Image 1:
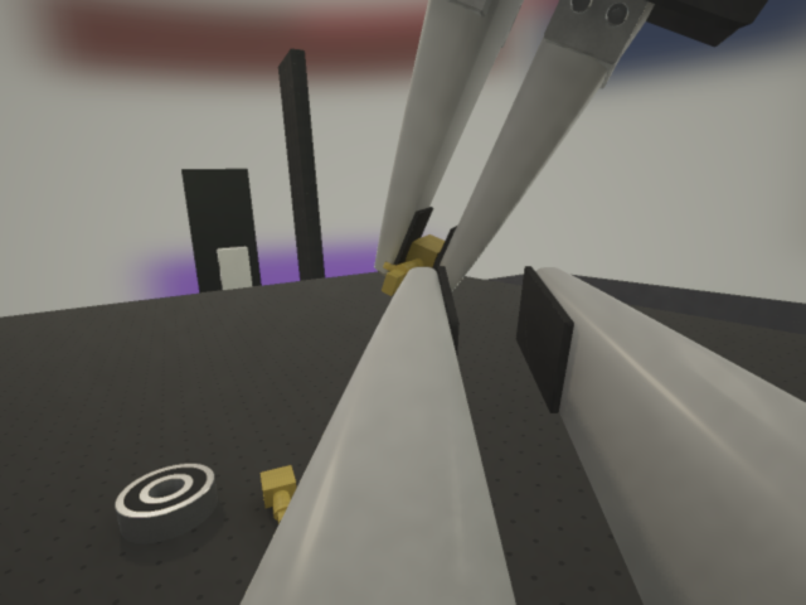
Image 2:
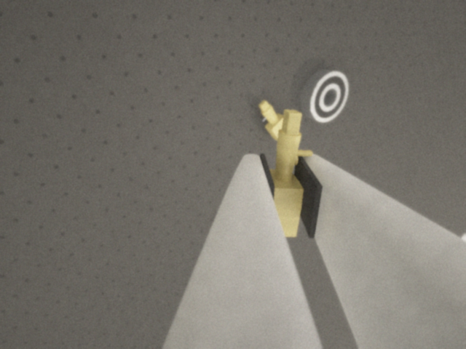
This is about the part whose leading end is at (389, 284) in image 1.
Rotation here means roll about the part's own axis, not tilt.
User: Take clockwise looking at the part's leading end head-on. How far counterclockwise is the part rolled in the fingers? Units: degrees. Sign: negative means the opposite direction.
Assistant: 4.7
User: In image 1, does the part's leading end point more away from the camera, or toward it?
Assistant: Toward
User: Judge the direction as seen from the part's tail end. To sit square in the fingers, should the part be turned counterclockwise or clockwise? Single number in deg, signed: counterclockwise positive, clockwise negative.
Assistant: 4.7
